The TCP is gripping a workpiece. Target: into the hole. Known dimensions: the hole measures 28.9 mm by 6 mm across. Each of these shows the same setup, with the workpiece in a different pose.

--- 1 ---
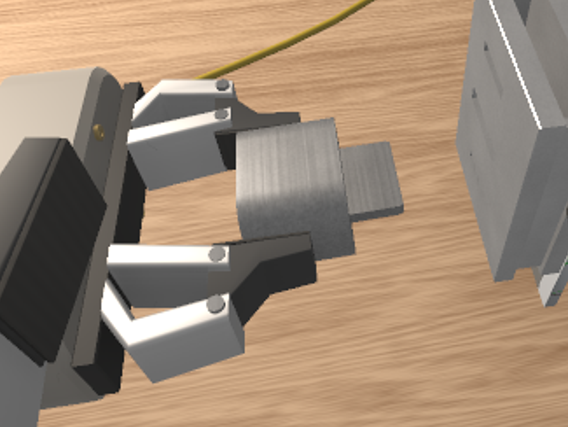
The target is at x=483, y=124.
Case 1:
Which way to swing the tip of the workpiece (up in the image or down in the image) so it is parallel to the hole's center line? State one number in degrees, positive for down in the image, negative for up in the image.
2.2
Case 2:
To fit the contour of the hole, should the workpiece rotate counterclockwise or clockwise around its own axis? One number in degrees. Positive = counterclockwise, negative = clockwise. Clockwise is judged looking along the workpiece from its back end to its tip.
-4.5
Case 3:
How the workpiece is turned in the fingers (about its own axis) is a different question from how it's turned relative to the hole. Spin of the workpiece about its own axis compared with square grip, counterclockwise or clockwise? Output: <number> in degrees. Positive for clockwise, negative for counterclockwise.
0.2
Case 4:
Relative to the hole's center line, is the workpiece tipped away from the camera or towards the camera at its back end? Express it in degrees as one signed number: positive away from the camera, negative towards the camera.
1.8
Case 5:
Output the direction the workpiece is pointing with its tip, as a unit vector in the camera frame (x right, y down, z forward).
[0.98, -0.16, 0.07]
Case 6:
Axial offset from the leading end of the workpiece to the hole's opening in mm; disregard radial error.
30.2 mm

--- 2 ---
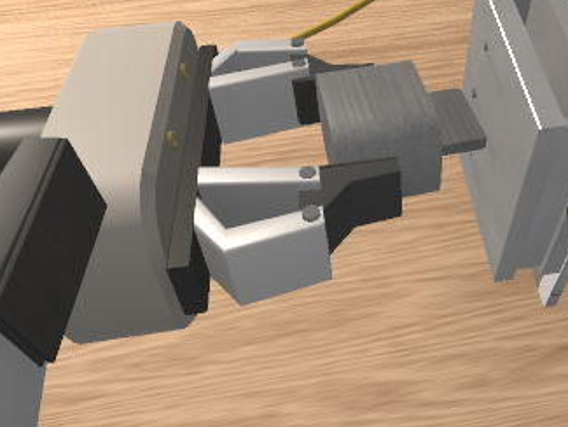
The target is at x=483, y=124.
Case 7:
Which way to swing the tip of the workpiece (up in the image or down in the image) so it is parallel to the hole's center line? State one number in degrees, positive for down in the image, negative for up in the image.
2.5
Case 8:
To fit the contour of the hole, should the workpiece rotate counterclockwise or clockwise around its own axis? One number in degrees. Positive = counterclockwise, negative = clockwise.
-10.9
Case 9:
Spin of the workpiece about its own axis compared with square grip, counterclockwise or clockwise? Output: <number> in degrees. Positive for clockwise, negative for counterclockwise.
1.7
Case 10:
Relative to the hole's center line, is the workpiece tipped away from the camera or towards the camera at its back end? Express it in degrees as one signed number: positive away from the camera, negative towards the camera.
-3.7
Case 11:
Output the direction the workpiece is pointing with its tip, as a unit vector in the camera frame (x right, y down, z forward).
[0.97, -0.17, 0.16]
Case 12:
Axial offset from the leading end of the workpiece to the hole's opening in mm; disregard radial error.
3.3 mm

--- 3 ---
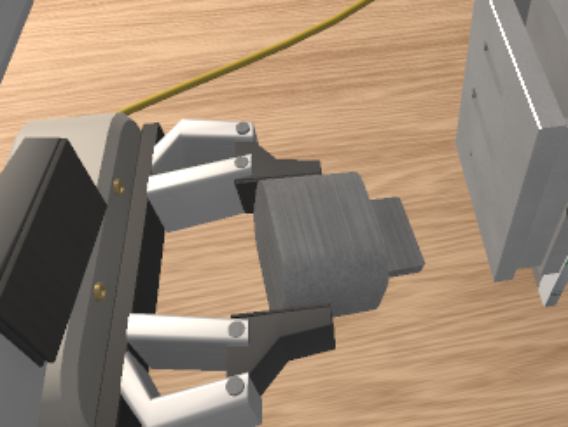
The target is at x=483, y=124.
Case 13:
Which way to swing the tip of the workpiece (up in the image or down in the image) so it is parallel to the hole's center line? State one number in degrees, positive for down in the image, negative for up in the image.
-1.2
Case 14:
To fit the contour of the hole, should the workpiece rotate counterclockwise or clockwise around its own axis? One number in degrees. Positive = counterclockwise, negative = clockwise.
-1.2
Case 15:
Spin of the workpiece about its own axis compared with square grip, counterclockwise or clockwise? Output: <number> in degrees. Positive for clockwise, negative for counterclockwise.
-1.6
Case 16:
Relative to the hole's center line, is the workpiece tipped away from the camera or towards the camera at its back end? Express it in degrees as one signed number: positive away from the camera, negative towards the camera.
-16.5
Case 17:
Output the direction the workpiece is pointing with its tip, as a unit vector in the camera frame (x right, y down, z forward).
[0.92, -0.08, 0.38]
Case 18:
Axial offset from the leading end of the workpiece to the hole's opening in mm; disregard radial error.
27.2 mm
